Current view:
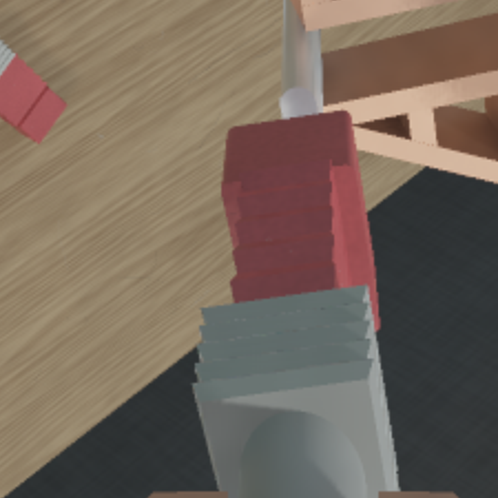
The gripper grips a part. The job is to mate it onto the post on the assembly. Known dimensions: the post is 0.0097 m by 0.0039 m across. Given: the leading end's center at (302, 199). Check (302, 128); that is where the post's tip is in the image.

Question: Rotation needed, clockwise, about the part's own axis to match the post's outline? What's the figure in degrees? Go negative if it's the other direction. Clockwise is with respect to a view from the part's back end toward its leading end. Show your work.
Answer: Across its leading end, its midline runs from (242, 208) to (363, 190)
Matched to the post, that would run from (242, 208) to (363, 190)
So it's rolled about 0°
Answer: 0
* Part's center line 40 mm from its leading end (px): (303, 439)
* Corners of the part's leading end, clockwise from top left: (225, 126), (350, 107), (375, 267), (258, 284)
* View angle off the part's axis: 27 deg
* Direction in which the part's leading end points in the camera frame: [0.00, -0.56, 0.83]
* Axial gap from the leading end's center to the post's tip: 17.2 mm
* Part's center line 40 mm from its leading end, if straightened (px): (303, 439)
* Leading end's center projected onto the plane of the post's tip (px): (302, 127)
